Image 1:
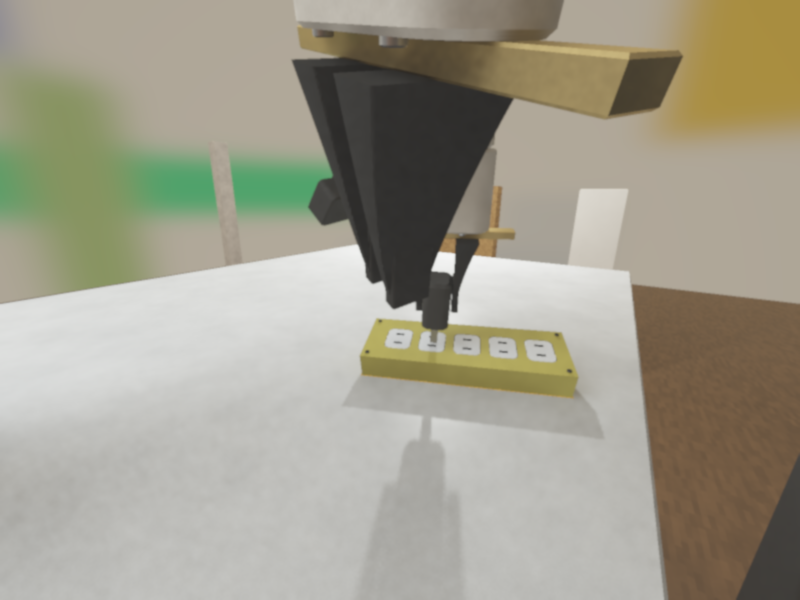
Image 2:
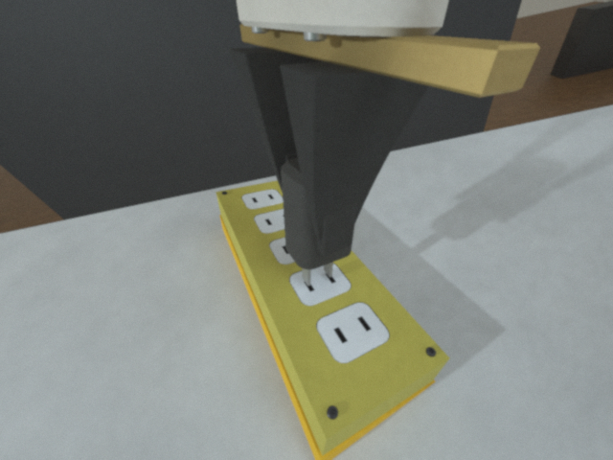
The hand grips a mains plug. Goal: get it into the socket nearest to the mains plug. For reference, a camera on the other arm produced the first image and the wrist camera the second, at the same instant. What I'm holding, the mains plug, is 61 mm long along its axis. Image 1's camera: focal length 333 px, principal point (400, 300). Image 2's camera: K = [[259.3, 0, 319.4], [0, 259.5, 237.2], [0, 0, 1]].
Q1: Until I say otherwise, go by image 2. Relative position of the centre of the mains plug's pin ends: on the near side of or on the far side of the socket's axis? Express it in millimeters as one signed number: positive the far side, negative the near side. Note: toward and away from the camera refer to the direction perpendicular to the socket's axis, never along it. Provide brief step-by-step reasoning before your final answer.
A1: Image 2: tip at (317, 277), socket at (320, 281)
Image 1: tip at (434, 338), socket at (432, 341)
Let g be the gap along the axis, d the offset away from image 2's camera, and s the offset to the right in image 2
s ≈ -1.6 mm
In image 2 it looks 2.0 mm out along the axis: 0.66 g + 0.75 d + 0.01 s = 2.0
In image 1 it looks 2.7 mm out along the axis: 0.79 g - 0.36 d - 0.49 s = 2.7
Solving: g = 2.6 mm, d = 0.4 mm
=> 0.4
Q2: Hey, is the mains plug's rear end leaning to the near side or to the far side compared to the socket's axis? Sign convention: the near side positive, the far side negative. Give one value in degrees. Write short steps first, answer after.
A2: If it were straight, the mains plug would be seen about 42° from end-on
It's seen about 44° from end-on
Its rear end leans 44 - 42 = 2° to the far side, so its tip points to the near side
=> -2
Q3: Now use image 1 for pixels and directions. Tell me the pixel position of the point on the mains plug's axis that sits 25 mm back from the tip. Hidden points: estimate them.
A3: (435, 315)
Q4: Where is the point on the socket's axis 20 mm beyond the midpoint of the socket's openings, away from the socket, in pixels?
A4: (432, 322)
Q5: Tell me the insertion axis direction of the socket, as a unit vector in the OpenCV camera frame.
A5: [0.04, 0.86, 0.51]
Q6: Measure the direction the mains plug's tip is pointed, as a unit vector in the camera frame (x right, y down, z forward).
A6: [0.00, 0.86, 0.51]
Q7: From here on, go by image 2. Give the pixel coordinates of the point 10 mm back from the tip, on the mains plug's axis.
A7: (317, 263)
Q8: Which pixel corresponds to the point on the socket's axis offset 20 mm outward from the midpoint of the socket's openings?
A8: (322, 253)
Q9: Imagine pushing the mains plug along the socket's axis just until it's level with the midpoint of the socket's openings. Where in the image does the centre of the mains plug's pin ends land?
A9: (317, 280)
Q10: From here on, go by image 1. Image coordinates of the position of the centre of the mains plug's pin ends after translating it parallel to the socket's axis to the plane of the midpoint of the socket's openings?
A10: (433, 340)
